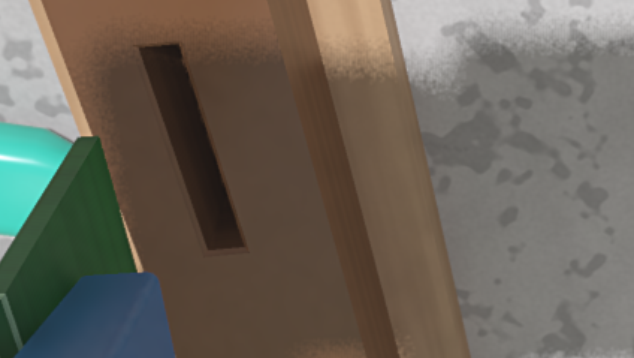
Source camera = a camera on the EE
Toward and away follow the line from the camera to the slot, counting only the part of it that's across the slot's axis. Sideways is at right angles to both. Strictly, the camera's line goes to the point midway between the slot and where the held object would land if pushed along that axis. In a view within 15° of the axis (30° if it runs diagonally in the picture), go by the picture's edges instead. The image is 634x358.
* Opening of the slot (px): (193, 154)
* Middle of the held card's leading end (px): (119, 242)
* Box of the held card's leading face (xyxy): [78, 134, 157, 340]
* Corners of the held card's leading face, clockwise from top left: (78, 136), (99, 134), (157, 339), (137, 340)
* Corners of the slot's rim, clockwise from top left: (137, 49), (177, 45), (243, 249), (206, 253)
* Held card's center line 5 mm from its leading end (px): (107, 265)
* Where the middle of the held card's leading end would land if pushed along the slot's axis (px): (156, 153)
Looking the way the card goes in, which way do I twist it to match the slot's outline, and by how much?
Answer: Counterclockwise, 3°
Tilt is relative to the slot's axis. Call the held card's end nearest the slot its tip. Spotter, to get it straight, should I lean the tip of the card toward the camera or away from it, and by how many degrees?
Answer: Toward the camera, 4°
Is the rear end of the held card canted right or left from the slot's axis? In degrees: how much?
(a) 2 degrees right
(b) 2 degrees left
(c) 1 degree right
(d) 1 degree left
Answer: b
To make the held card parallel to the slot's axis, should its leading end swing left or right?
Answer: Left
